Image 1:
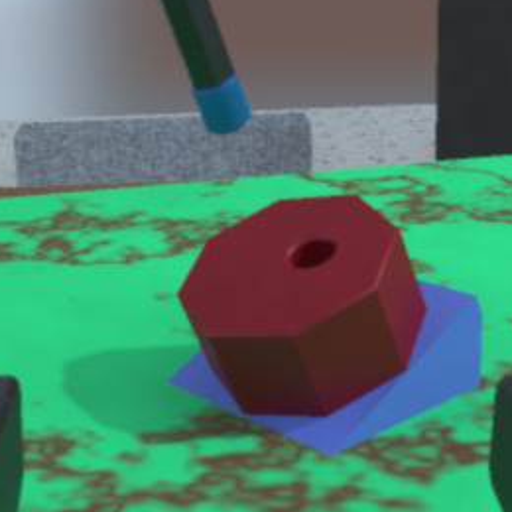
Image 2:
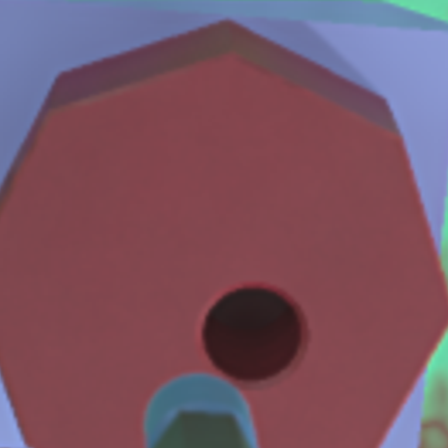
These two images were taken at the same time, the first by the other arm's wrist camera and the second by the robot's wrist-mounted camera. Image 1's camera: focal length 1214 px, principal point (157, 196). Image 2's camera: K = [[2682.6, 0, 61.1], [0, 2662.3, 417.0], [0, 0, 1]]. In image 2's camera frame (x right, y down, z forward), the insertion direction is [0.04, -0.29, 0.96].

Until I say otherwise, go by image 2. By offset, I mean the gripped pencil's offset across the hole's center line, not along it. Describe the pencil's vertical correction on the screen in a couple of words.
Move it down
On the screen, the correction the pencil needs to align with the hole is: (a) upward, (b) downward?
(b) downward
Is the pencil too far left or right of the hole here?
left
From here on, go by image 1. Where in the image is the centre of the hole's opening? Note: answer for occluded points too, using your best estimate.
(311, 251)
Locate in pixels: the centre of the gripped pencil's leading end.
(229, 124)
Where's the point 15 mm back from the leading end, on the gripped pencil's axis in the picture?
(206, 61)
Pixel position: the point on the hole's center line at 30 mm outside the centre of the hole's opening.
(268, 141)
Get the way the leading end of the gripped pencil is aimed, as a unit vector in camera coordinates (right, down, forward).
[0.34, 0.82, 0.47]
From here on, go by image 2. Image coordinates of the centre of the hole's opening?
(251, 336)
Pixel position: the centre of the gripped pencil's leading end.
(197, 421)
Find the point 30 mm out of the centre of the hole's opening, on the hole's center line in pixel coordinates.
(260, 417)
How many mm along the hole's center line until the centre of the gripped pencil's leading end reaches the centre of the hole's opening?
38.5 mm
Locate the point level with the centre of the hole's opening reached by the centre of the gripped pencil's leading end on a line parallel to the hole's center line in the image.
(194, 316)
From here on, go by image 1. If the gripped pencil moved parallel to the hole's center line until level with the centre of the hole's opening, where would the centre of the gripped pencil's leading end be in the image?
(288, 267)
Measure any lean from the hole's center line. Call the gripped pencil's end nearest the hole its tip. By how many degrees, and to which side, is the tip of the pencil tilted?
2° to the left
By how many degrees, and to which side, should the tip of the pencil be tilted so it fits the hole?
2° to the right
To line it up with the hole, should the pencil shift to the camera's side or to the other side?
the other side
